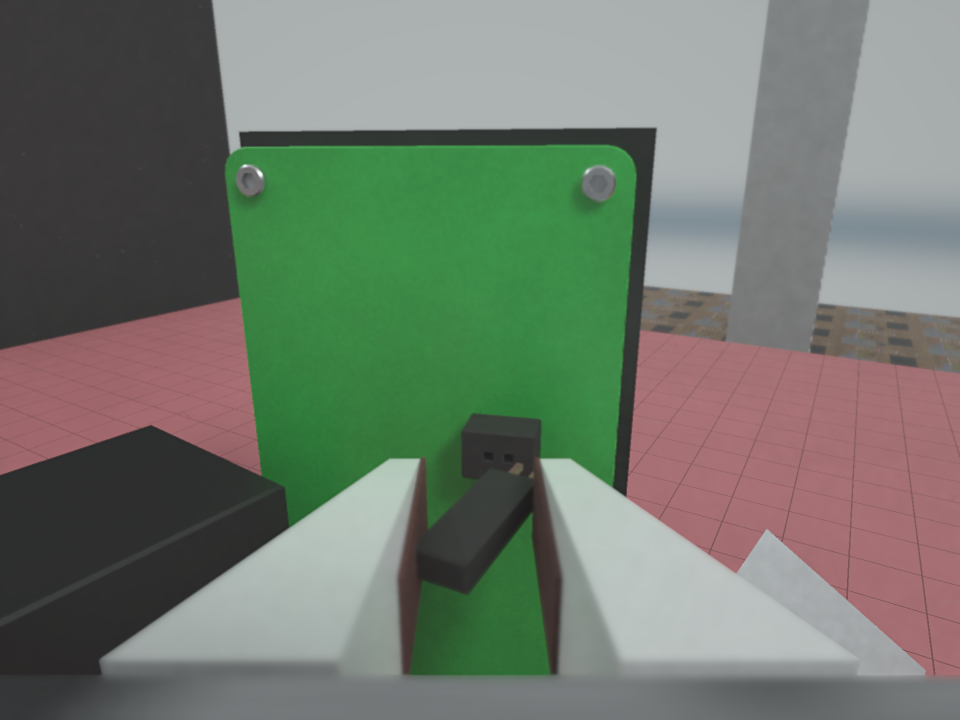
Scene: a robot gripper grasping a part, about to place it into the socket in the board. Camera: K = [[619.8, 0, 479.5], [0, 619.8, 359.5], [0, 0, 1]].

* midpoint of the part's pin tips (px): [529, 468]
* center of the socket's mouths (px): [497, 458]
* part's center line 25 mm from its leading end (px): [456, 550]
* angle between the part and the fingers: 27°
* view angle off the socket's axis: 29°
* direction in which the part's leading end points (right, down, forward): [0.45, -0.28, 0.85]
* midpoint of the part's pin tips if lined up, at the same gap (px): [495, 462]
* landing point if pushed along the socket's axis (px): [531, 463]

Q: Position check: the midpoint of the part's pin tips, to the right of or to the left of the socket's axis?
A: right

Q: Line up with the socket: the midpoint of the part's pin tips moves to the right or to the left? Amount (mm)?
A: left, 5.6 mm

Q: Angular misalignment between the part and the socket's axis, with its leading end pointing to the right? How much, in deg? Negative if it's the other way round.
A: +14

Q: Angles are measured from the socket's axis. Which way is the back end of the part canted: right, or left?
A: It's canted left.

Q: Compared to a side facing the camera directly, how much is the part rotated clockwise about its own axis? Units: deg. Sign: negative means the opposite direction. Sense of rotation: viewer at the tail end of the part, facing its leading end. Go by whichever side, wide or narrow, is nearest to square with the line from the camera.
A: -35

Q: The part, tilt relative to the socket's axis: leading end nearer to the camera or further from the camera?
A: nearer
